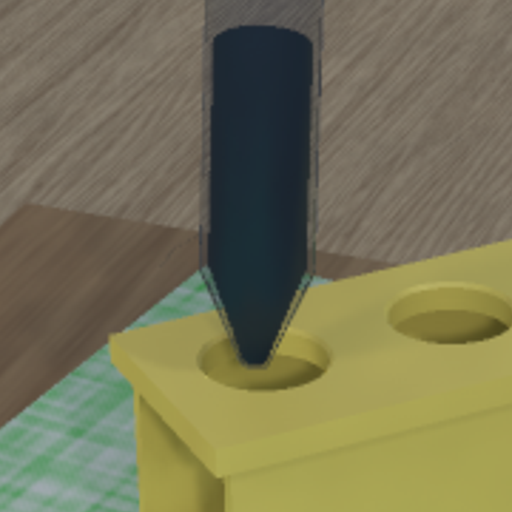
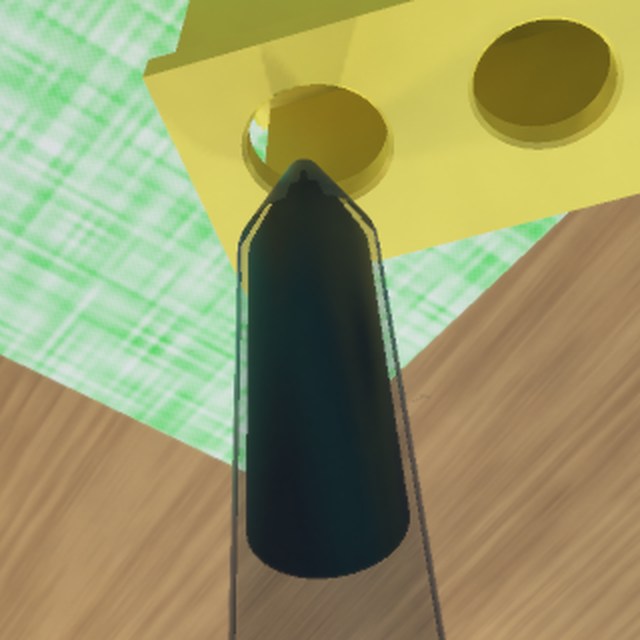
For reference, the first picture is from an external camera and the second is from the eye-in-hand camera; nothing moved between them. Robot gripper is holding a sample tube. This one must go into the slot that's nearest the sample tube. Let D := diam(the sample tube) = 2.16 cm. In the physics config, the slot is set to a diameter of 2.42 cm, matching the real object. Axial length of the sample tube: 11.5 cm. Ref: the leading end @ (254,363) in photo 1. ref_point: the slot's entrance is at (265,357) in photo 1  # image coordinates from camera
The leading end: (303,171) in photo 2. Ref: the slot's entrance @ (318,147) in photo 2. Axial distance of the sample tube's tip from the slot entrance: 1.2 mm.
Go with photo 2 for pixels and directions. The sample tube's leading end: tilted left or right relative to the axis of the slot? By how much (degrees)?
4 deg left
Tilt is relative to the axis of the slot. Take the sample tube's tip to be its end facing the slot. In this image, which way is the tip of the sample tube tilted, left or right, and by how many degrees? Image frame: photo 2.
Left, 4 degrees
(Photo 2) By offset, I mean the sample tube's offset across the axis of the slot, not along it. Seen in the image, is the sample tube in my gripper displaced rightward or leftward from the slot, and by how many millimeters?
Leftward, 2.4 mm
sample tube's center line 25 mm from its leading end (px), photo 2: (310,276)
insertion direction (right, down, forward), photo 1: [0.06, 0.96, 0.27]
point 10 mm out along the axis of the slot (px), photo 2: (317,184)
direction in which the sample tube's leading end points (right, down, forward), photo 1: [0.00, 0.96, 0.27]
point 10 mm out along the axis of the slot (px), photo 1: (263,309)
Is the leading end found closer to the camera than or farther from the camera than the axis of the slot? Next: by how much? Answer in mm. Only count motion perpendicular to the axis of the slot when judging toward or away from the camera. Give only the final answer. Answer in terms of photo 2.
4.2 mm farther
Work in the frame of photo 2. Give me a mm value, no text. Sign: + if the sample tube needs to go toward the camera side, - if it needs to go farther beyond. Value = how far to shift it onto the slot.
4.2
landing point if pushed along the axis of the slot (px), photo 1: (254,369)
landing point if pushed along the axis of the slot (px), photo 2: (303,167)
